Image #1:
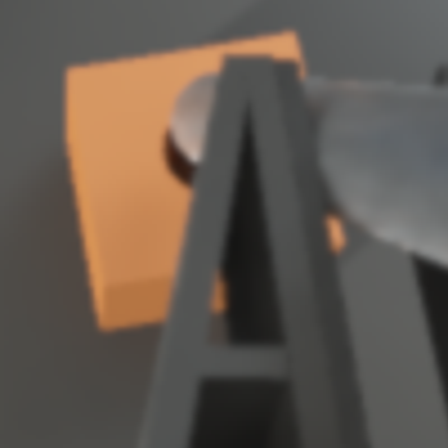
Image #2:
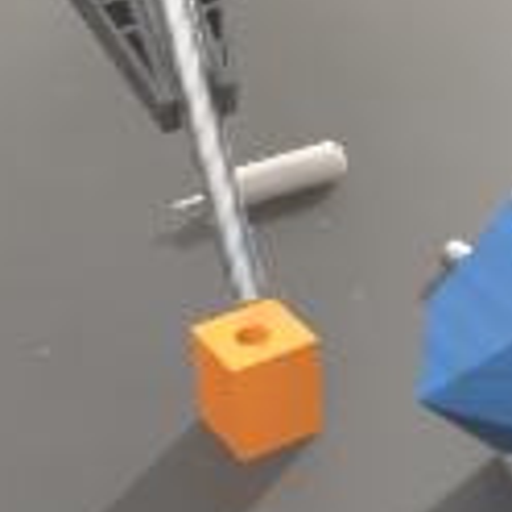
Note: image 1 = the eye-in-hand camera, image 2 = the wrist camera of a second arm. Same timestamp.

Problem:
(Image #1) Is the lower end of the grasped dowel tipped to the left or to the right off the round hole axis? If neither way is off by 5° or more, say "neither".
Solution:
Left

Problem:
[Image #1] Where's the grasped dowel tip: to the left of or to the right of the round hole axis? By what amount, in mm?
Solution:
0.0 mm

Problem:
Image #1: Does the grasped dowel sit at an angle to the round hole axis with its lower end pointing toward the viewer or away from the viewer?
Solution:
Away

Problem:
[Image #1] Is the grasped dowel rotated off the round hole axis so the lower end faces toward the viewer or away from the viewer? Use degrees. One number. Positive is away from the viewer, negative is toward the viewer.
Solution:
17
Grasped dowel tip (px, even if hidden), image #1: [217, 118]
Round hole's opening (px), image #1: [209, 148]
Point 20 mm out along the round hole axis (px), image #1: [229, 74]
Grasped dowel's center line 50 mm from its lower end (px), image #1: [398, 161]
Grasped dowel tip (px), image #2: [249, 299]
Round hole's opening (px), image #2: [252, 335]
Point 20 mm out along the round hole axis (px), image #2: [245, 251]
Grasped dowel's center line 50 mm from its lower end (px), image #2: [187, 60]
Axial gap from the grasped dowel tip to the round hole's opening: 8.9 mm
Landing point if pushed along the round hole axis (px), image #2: [252, 335]
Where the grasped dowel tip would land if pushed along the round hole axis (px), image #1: [208, 149]

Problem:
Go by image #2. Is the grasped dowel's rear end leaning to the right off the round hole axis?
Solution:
No
